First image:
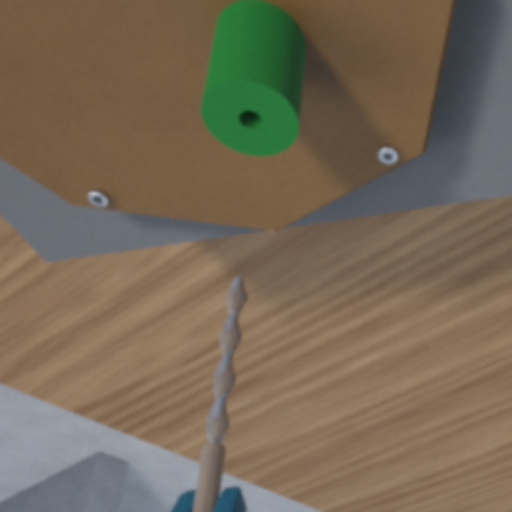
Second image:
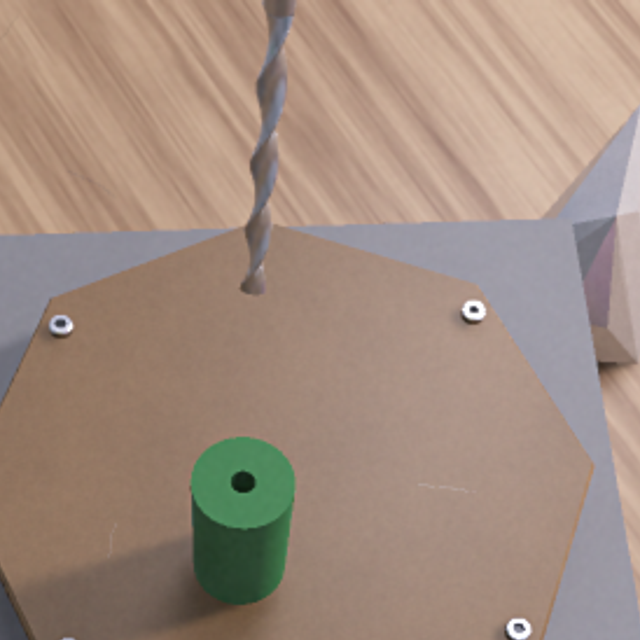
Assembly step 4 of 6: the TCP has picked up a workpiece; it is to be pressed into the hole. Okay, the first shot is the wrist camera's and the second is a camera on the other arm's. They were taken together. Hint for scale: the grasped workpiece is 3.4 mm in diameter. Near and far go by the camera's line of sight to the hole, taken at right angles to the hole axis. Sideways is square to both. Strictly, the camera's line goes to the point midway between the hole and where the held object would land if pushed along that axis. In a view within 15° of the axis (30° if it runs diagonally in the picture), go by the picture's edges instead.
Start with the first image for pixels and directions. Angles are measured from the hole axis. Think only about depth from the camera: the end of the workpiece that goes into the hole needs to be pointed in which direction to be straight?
Toward the camera
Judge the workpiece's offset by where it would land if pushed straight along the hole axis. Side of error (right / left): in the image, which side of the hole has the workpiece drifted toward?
Right
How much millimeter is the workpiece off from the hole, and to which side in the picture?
1.8 mm to the right
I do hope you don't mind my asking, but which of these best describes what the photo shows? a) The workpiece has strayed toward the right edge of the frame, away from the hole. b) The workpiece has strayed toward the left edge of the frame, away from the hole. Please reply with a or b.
a
